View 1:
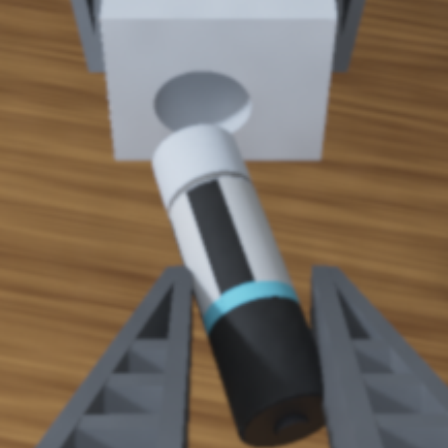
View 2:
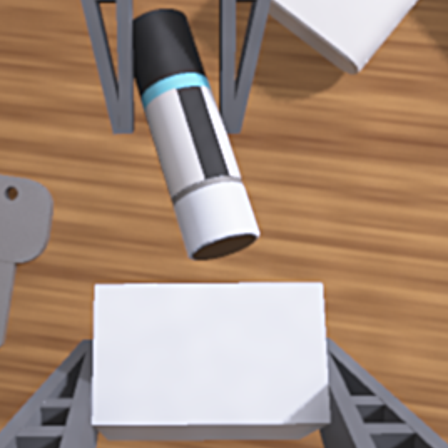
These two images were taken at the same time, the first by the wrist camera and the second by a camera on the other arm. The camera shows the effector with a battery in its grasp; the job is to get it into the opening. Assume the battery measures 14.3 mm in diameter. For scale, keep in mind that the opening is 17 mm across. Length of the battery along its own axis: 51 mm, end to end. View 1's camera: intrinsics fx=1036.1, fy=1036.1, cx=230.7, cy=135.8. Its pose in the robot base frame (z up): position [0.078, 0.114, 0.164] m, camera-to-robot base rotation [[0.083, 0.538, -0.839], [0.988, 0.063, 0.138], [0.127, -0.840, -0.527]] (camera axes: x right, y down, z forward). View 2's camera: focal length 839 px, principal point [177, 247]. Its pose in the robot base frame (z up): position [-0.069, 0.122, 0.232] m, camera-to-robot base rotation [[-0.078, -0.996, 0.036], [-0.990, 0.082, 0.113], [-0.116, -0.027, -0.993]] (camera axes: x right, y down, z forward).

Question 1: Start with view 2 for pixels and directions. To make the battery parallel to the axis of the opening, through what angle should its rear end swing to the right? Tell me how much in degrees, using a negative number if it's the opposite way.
16
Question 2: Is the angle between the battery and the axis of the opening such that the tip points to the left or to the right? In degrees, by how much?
Right, 16°
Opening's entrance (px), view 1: [202, 106]
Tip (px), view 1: [194, 153]
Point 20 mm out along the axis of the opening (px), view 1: [201, 195]
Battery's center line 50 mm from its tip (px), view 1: [290, 422]
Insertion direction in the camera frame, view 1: [-0.01, -0.74, 0.67]
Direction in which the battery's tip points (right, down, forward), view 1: [-0.28, -0.71, 0.65]
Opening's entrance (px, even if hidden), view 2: [219, 310]
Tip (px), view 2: [224, 248]
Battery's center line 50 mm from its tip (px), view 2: [154, 27]
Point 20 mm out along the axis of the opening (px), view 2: [216, 210]
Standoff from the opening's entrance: 12 mm
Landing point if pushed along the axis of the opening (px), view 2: [225, 309]
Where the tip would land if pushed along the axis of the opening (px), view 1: [195, 101]
